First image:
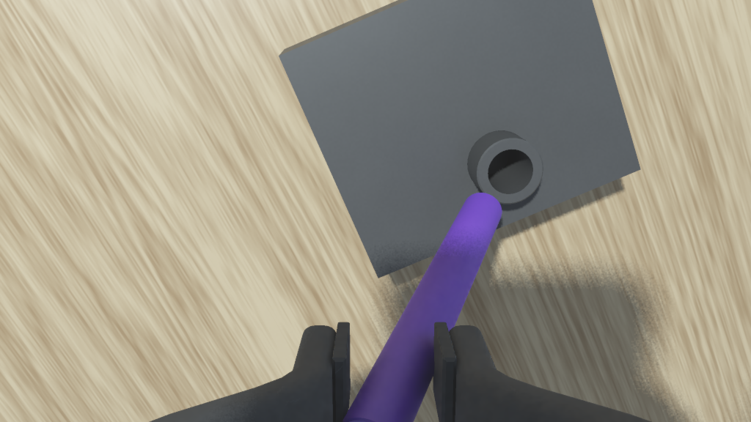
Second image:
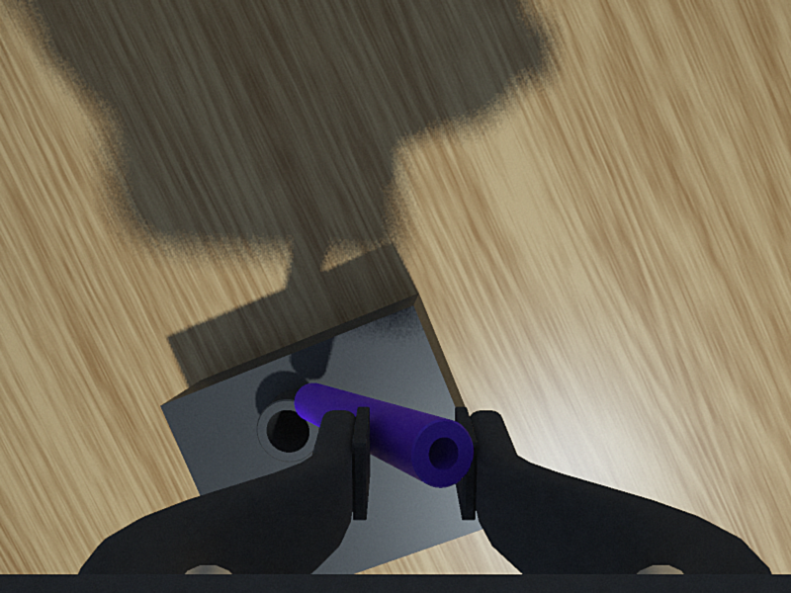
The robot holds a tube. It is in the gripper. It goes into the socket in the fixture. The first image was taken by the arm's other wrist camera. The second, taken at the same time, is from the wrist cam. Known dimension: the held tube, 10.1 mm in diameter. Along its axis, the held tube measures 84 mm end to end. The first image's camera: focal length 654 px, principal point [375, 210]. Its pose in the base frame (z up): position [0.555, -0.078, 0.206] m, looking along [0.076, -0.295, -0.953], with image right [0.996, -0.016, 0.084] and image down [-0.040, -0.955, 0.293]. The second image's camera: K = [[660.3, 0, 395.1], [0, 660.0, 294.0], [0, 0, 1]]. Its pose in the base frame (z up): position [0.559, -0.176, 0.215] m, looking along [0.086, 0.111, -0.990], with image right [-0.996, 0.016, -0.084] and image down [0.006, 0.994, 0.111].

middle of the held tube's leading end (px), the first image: [482, 210]
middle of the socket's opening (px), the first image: [510, 171]
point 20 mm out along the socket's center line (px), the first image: [534, 192]
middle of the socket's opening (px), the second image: [287, 431]
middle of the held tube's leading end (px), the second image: [313, 401]
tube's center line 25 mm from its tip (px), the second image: [337, 411]
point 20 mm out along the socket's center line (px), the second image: [267, 457]
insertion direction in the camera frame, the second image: [0.08, -0.11, 0.99]
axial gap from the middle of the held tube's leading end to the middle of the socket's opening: 3.2 mm
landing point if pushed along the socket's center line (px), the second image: [315, 398]
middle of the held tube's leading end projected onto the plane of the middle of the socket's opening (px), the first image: [479, 206]
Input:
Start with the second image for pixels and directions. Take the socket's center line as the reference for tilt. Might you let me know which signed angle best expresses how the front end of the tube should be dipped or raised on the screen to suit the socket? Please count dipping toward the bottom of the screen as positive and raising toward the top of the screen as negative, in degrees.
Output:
-10°
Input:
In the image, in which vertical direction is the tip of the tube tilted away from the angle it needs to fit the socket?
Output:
Down
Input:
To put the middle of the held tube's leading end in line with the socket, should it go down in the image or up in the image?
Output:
down
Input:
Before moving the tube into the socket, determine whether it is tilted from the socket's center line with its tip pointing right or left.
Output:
left
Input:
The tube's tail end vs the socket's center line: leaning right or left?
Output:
right
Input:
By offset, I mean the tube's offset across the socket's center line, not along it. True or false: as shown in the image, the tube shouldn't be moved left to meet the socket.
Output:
False
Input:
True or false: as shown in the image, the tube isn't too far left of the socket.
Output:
True
